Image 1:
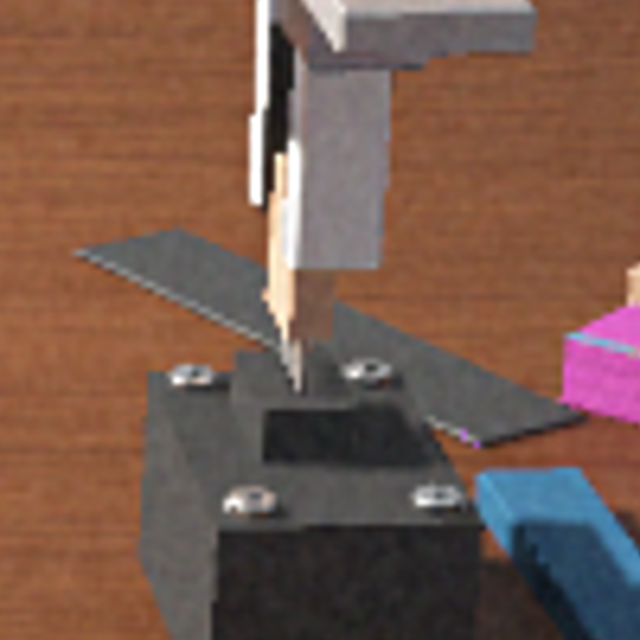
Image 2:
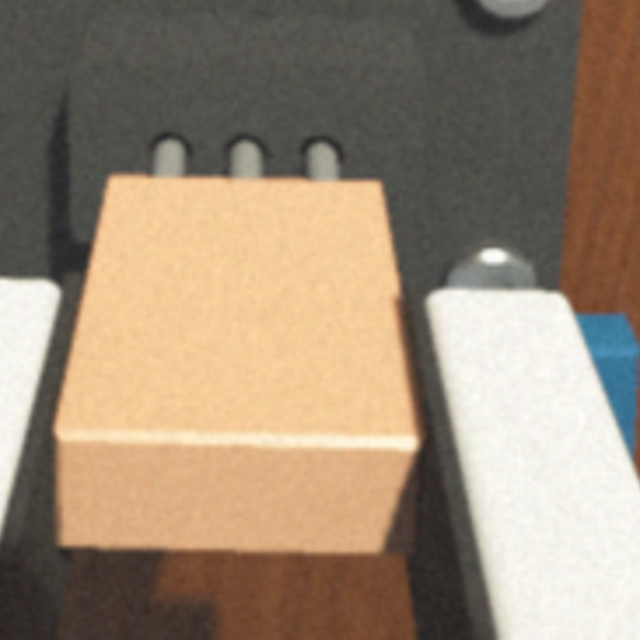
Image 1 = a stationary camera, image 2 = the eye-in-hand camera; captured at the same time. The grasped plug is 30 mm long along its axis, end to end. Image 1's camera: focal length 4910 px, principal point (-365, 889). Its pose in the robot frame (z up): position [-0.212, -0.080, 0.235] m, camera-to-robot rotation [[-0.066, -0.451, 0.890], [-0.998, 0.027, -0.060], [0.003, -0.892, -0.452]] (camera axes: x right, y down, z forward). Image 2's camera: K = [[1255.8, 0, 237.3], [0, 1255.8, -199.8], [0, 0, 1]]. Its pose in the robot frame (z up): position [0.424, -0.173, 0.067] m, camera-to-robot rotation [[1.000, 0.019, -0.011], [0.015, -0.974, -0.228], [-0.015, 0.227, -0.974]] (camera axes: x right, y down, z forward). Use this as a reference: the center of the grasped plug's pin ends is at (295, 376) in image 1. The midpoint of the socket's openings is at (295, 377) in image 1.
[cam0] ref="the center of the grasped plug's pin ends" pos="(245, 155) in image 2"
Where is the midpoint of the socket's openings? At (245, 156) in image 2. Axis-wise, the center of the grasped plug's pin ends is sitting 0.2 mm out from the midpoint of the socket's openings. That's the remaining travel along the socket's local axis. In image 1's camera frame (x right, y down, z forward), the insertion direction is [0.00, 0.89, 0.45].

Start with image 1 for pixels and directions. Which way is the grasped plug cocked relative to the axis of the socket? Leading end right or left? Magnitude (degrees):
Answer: 0°
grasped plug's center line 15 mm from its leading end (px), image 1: (301, 274)
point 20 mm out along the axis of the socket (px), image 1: (305, 241)
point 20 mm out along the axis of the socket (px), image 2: (241, 350)
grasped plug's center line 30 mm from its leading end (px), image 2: (238, 497)
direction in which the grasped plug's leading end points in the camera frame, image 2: [0.02, -0.23, 0.97]
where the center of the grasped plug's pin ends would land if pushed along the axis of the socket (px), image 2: (245, 154)
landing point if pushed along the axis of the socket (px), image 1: (294, 377)
